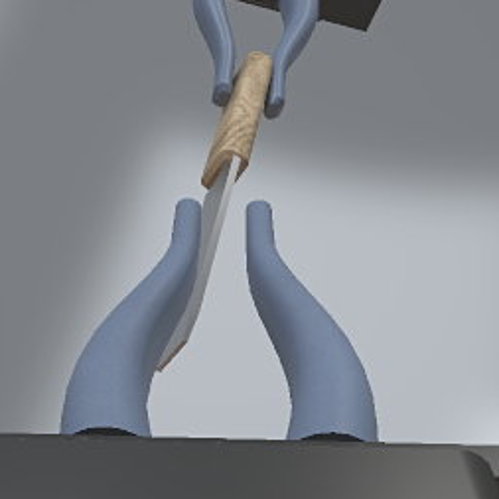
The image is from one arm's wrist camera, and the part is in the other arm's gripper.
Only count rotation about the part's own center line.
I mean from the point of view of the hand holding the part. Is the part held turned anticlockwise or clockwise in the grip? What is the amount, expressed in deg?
anticlockwise, 11°
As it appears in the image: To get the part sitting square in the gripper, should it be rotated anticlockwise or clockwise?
anticlockwise
